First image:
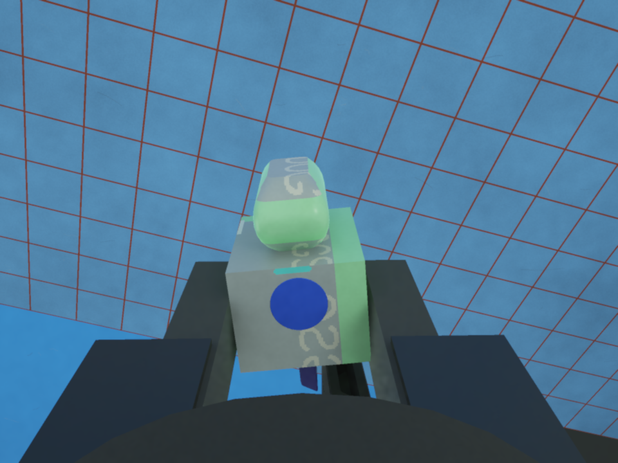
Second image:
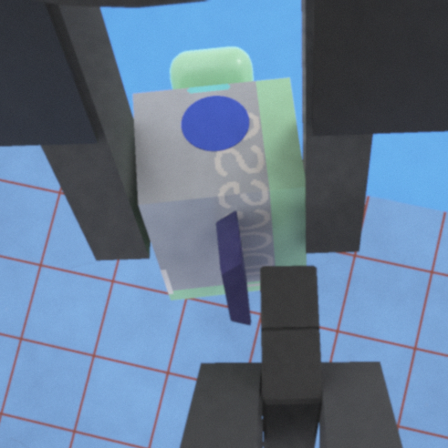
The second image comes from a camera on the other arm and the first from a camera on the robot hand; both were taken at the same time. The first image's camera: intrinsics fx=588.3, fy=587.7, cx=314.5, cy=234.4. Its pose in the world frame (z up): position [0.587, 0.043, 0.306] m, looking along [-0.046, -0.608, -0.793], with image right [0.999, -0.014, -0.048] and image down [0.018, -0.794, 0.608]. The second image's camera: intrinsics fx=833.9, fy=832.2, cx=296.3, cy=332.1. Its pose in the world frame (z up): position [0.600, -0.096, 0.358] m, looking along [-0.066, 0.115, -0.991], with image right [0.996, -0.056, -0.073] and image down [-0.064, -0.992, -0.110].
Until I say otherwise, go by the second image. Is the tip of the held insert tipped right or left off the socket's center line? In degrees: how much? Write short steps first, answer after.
Tip at [236, 298]
50 mm back along its center line: [214, 83]
If it were straight, that would be at [235, 80]
The difference has a component of 21.1 px left
At about 4.85 px/mm, that's 21.1 / 4.85 = 4.4 mm
Its back end leans asin(4.4 / 50) = 5° that way, so its tip points right
Answer: 5° right
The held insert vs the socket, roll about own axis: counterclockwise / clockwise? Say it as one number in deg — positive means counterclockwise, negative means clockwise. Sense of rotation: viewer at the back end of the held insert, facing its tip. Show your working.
Across its tip, its midline runs from [226, 299] to [246, 296]
Matched to the socket, that would run from [226, 299] to [246, 297]
So it's rolled about 2° clockwise
Answer: -2
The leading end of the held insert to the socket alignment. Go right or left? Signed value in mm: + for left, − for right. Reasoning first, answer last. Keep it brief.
Tip at [236, 298], socket at [286, 305]
Gap along the axis ≈ 1.8 mm
Pushed straight in, it lands at [236, 307]
Its miss has a component of 50.2 px left
Scale that way ≈ 5.5 px/mm
Offset = 50.2 / 5.5 = 9.1 mm
Answer: -9.1
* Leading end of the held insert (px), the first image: [308, 362]
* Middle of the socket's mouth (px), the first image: [344, 367]
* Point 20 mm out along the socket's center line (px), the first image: [346, 295]
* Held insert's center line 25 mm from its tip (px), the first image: [299, 271]
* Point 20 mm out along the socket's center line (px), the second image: [283, 211]
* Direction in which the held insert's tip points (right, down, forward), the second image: [0.12, 0.91, -0.40]
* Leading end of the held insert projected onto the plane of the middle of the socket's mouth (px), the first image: [308, 368]
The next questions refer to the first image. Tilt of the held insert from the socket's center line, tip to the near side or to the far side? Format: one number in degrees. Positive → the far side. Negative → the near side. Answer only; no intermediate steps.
0
